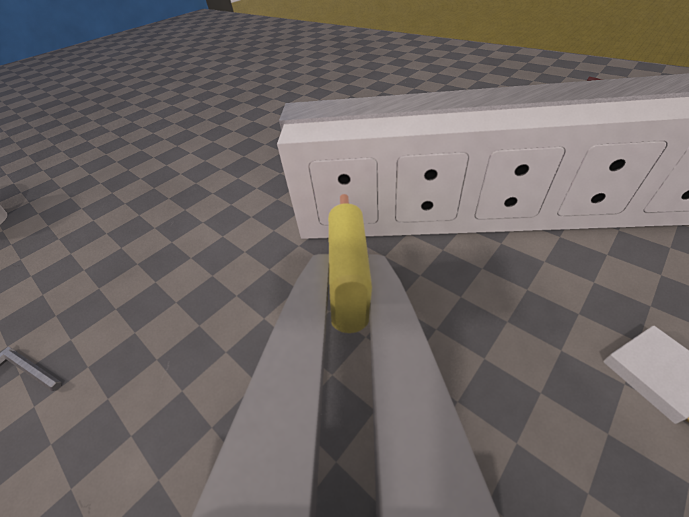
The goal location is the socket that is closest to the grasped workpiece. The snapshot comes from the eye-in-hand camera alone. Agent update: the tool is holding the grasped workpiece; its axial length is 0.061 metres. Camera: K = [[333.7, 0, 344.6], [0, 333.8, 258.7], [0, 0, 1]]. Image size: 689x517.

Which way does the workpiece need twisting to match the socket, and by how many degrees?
Counterclockwise, 5°
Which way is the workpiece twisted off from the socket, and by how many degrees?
Clockwise, 5°
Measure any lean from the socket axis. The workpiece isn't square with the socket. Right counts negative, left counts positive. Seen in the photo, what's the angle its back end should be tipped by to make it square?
5°
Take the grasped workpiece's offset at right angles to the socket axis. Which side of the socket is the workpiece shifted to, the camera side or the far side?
The far side, 4 mm.
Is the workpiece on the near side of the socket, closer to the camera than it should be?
No
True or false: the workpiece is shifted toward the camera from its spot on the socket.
False
